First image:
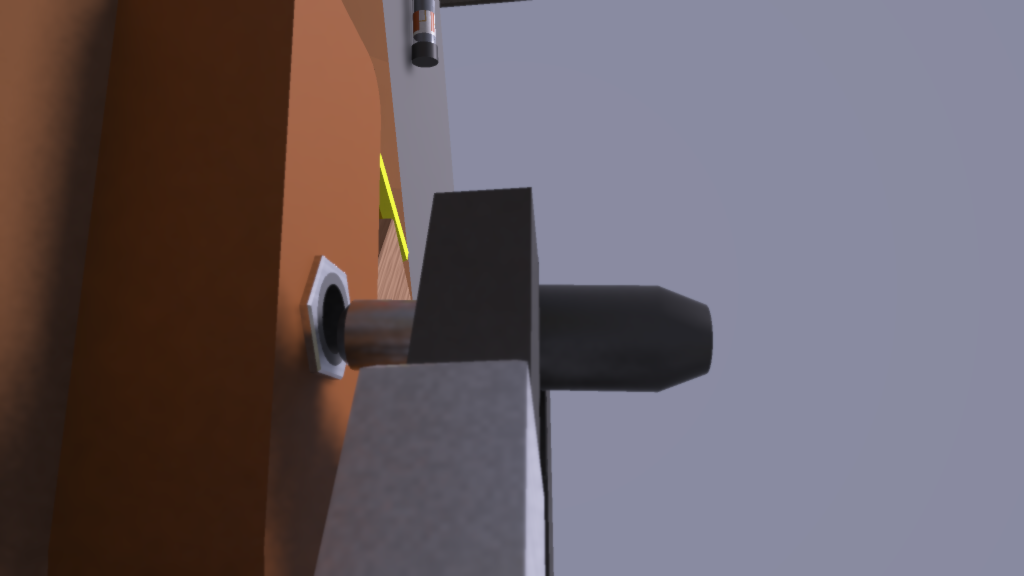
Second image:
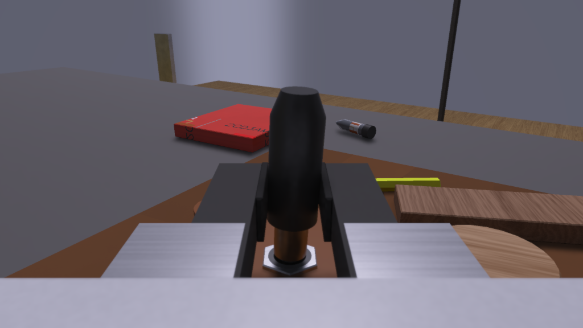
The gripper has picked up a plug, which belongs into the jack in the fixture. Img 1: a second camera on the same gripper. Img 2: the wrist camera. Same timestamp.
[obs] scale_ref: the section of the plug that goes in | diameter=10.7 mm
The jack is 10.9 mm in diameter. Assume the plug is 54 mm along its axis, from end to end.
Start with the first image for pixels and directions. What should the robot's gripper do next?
Tilt the plug's rear end 3° toward the top of the picture, pivoting on its tip. Move the plug 2 mm toward the top of the picture and 2 mm away from the viewer. Then push it straight in.
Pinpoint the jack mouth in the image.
(334, 318)
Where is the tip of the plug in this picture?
(344, 334)
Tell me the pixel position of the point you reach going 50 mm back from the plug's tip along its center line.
(679, 338)
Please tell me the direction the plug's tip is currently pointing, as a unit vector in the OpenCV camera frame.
[-1.00, -0.01, 0.07]
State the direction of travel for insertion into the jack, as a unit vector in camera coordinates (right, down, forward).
[-1.00, 0.05, 0.08]
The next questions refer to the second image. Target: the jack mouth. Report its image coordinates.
(289, 255)
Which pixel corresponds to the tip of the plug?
(289, 255)
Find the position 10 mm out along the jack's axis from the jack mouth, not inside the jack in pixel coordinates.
(289, 229)
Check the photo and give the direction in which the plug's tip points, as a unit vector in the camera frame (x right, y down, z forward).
[-0.05, 0.92, 0.39]
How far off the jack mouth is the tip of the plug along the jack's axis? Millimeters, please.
2 mm
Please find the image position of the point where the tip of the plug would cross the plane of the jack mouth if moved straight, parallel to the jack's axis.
(289, 261)
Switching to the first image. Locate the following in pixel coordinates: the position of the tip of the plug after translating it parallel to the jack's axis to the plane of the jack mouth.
(330, 335)
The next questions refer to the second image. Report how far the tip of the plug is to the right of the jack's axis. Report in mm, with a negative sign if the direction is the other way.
0
